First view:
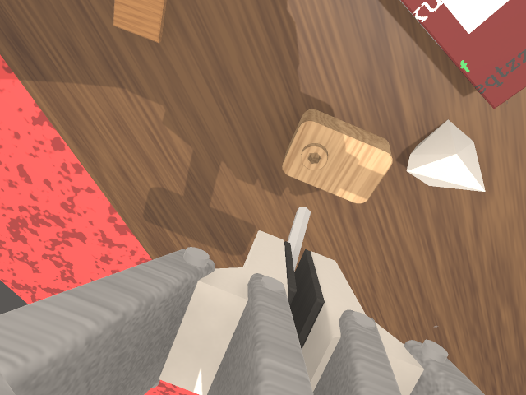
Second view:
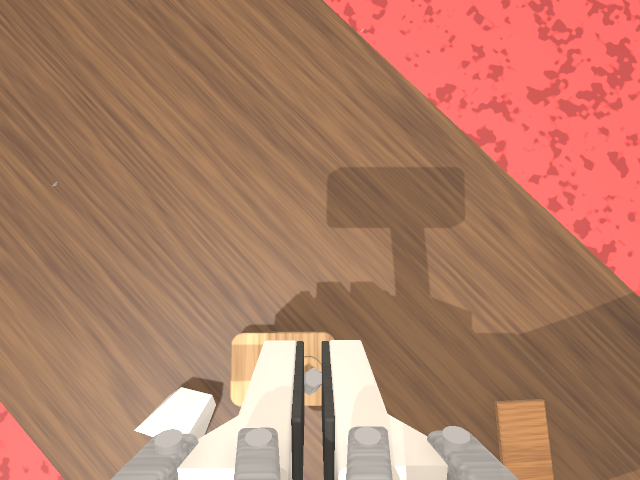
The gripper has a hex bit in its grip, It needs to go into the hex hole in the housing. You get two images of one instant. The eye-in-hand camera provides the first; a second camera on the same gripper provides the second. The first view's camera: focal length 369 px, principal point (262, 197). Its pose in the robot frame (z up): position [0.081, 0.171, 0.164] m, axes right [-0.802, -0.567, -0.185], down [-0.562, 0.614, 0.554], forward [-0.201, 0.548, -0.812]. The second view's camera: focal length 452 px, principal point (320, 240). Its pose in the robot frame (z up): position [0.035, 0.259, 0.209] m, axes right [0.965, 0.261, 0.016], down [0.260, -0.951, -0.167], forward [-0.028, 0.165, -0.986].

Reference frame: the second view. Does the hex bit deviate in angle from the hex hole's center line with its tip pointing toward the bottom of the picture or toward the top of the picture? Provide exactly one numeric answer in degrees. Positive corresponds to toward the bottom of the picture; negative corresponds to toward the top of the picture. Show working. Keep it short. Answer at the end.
Tip at (309, 387)
30 mm back along its center line: (312, 379)
If it were straight, that would be at (308, 405)
The difference has a component of 25.6 px toward the top of the picture
At about 4.05 px/mm, that's 25.6 / 4.05 = 6.3 mm
Its tail end leans asin(6.3 / 30) = 12° that way, so its tip points toward the bottom of the picture
=> 12
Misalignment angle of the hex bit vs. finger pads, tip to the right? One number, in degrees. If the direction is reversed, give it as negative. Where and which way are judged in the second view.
-2
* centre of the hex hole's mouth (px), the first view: (314, 159)
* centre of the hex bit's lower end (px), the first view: (303, 211)
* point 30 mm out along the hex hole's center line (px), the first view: (308, 196)
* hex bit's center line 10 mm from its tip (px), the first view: (297, 232)
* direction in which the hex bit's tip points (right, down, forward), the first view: [0.28, -0.68, 0.67]
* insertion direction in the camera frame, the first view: [0.18, -0.55, 0.81]
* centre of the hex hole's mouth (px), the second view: (308, 371)
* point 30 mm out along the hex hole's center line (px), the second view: (307, 382)
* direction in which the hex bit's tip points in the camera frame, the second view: [-0.05, 0.37, 0.93]
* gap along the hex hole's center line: 40.0 mm
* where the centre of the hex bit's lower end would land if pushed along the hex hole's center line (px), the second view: (310, 372)
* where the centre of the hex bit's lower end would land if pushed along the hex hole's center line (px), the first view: (312, 157)
